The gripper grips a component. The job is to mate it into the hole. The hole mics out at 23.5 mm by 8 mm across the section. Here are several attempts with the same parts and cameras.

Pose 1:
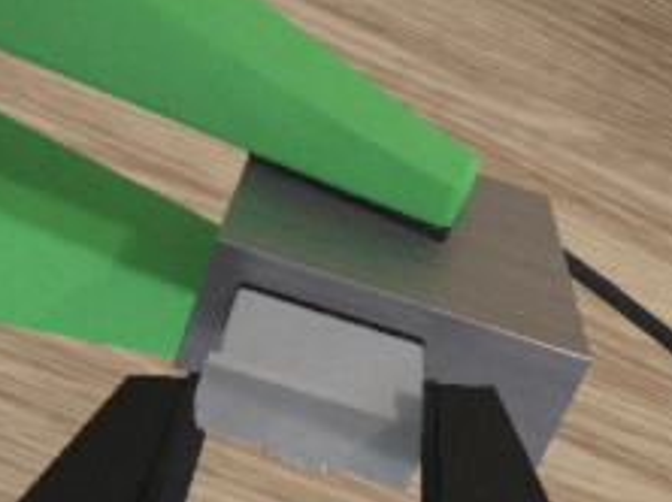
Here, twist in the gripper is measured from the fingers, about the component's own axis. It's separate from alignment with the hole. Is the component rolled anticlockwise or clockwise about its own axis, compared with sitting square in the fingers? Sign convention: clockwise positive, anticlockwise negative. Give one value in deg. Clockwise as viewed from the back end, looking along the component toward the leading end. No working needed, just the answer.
18

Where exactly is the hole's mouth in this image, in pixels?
(323, 337)

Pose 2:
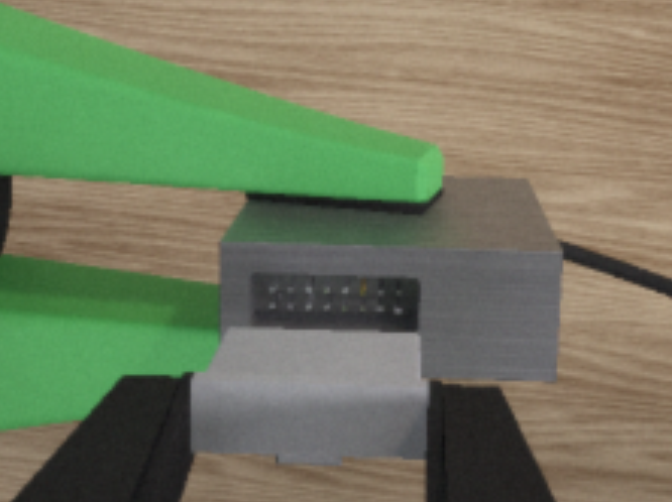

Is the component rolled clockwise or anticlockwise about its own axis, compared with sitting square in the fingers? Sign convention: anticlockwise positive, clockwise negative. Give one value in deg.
0

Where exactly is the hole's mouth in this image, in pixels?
(334, 303)

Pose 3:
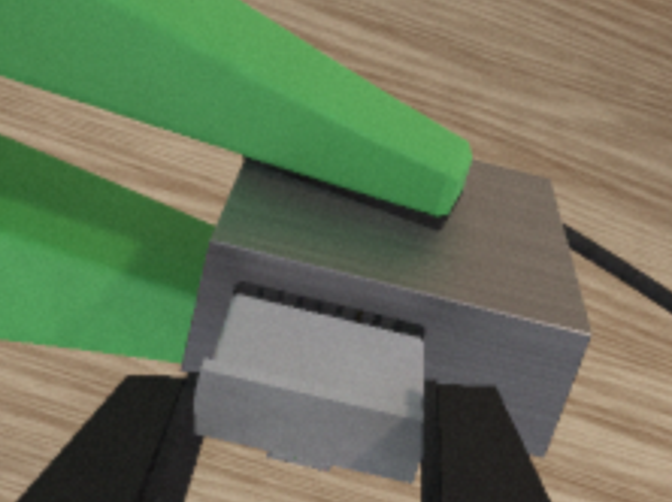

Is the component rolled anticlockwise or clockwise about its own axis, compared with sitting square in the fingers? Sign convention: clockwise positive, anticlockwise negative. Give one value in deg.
14

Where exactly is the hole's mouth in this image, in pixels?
(324, 331)

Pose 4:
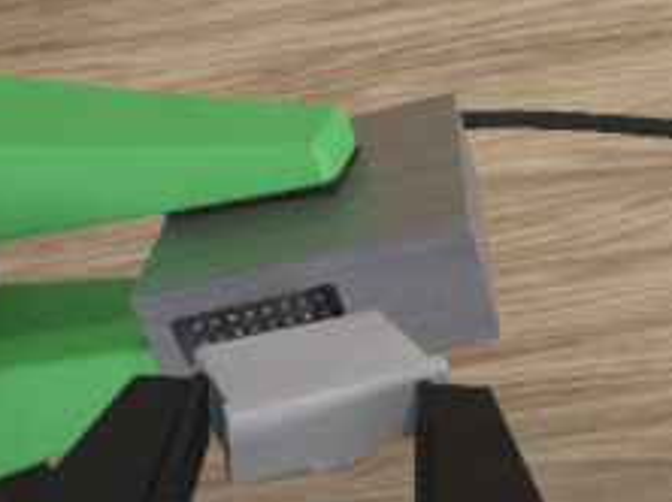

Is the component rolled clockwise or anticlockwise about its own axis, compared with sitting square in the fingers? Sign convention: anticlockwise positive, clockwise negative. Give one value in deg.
2

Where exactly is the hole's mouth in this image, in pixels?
(259, 325)

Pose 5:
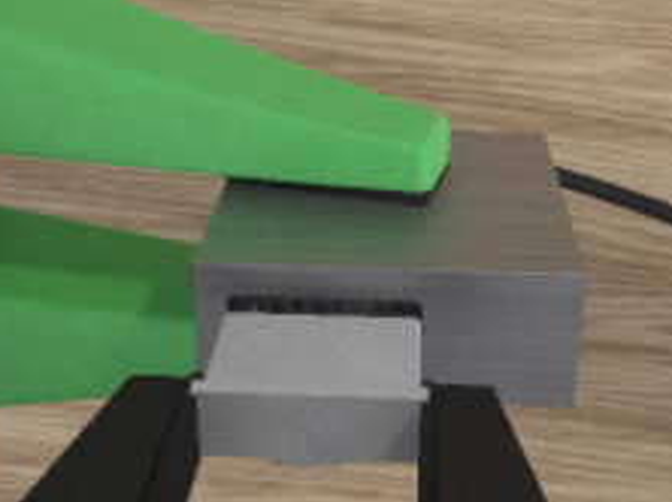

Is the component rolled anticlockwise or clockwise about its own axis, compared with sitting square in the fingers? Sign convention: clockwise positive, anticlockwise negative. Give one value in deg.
0

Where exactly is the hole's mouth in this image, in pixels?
(324, 327)

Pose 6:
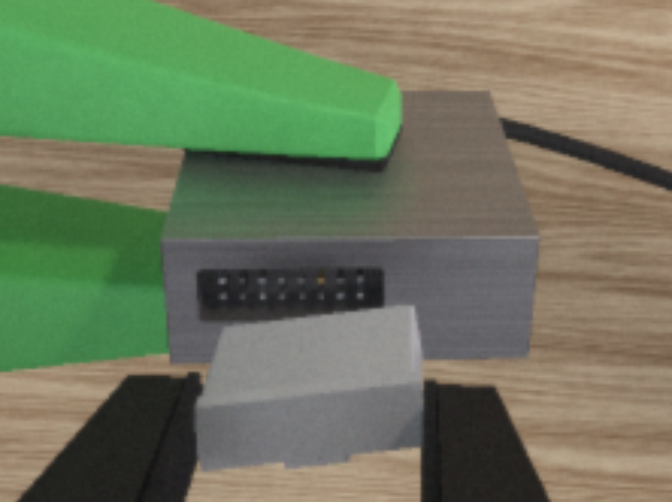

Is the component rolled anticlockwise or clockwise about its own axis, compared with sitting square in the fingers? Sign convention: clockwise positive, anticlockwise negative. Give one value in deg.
-10

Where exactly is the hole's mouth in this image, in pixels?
(291, 295)
